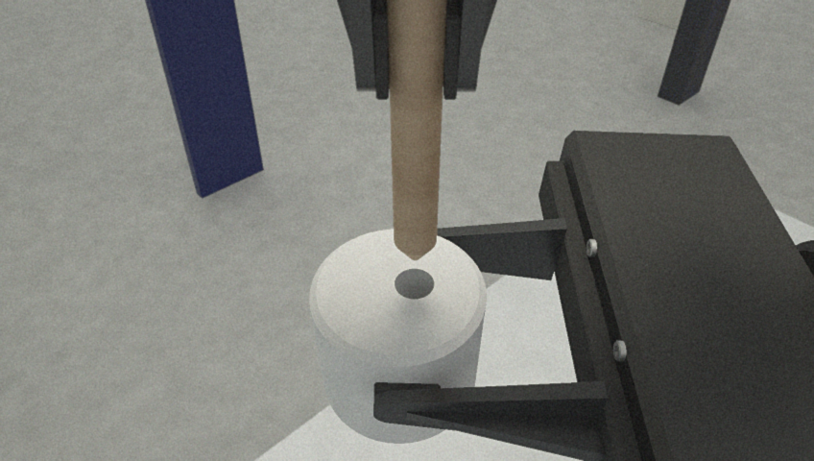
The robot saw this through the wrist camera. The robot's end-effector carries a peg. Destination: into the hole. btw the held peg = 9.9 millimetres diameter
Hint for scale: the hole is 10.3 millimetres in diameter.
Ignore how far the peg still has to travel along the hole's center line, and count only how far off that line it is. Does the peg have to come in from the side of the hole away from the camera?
No

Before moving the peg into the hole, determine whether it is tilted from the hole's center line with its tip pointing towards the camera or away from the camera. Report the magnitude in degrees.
0°

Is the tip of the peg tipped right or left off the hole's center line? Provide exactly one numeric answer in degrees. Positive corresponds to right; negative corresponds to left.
0

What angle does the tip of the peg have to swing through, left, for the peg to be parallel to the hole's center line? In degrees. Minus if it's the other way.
0

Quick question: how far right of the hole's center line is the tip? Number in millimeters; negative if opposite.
+0.1
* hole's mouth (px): [414, 283]
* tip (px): [415, 257]
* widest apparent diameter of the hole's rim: 40 px
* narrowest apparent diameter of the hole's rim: 30 px
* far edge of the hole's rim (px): [414, 268]
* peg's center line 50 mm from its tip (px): [416, 68]
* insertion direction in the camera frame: [0.00, 0.71, 0.71]
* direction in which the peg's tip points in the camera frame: [0.00, 0.71, 0.71]
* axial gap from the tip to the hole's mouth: 14.4 mm
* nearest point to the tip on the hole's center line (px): [414, 244]
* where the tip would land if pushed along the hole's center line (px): [414, 295]
